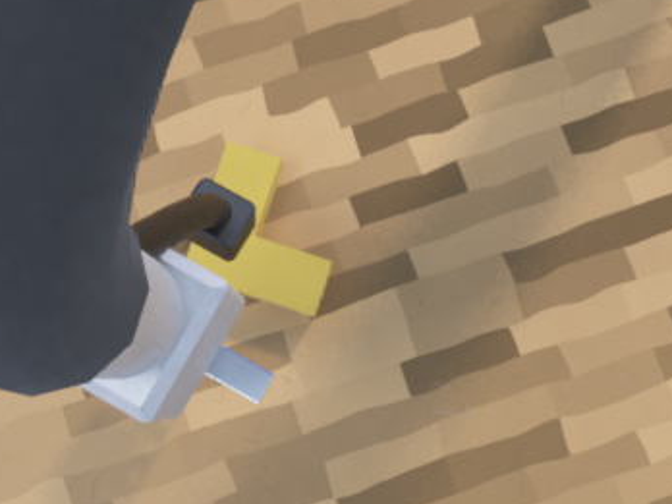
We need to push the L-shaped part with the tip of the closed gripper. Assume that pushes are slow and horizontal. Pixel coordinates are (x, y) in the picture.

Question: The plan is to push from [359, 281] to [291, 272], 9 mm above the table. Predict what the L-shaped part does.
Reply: It slides, and turns clockwise by about 10° (seen from above).
